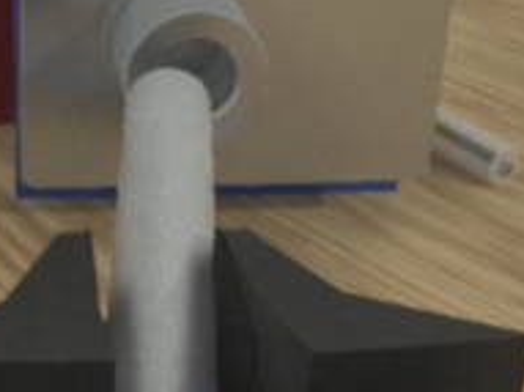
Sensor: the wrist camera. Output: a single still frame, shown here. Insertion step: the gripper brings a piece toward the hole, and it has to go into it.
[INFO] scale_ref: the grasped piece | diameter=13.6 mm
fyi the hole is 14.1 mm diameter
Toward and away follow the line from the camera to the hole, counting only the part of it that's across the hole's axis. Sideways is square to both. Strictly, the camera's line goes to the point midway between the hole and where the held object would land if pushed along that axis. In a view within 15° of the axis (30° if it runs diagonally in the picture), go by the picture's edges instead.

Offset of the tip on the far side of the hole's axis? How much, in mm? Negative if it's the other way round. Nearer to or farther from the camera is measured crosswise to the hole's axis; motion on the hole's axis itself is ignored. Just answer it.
-2.5
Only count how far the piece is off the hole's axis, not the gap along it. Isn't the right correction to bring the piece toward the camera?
No
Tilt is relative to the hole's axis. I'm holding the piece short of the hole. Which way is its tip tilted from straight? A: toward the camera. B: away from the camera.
A
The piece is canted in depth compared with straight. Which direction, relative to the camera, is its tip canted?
Toward the camera
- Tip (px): [167, 105]
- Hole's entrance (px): [197, 81]
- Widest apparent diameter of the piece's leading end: 84 px
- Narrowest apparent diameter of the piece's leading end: 71 px
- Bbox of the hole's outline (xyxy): [156, 43, 237, 118]
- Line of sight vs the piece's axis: 32°
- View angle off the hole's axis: 24°
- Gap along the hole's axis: 10.3 mm
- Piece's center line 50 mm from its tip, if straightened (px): [220, 270]
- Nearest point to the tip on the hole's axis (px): [207, 105]
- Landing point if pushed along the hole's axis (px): [160, 81]
